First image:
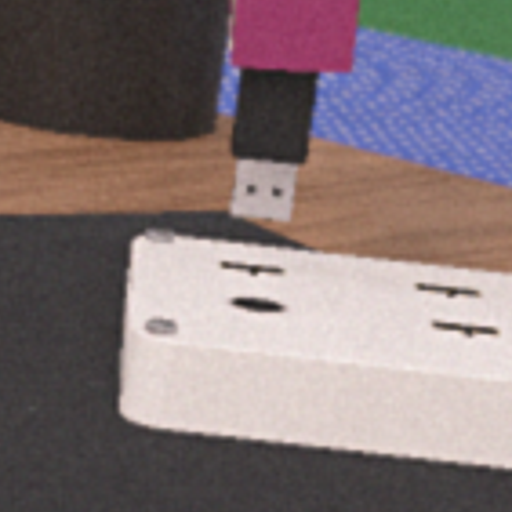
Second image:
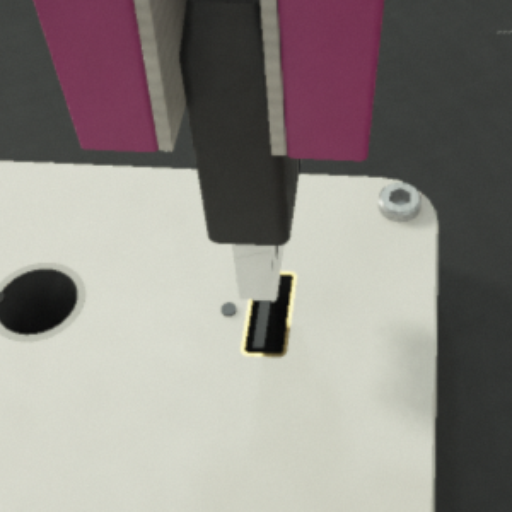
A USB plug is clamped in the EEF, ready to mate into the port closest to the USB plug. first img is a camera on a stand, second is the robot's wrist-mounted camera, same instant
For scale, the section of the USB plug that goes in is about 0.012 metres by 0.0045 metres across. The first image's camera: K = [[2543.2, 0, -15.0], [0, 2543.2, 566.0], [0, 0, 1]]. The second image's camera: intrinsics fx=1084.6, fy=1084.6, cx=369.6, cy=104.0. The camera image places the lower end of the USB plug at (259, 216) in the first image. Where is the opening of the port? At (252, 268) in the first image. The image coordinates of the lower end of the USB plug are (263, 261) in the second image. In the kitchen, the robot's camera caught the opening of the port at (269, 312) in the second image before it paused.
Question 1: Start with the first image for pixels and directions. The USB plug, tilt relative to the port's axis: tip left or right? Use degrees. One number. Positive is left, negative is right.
0
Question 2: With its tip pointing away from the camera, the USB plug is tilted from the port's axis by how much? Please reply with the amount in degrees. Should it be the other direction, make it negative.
0
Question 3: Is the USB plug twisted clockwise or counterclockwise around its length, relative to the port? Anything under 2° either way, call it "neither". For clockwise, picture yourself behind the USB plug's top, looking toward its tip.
neither
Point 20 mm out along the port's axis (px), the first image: (265, 171)
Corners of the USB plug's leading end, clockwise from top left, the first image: (230, 210), (288, 217), (289, 221), (230, 215)
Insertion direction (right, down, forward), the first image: [-0.10, 0.93, 0.35]
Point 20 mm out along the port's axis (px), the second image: (258, 212)
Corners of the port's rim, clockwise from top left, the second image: (256, 272), (293, 274), (283, 354), (243, 352)
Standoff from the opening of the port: 11 mm
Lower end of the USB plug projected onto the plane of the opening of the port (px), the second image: (269, 312)
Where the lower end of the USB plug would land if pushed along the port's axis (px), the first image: (252, 268)
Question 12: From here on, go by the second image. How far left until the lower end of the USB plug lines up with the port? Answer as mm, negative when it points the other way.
0
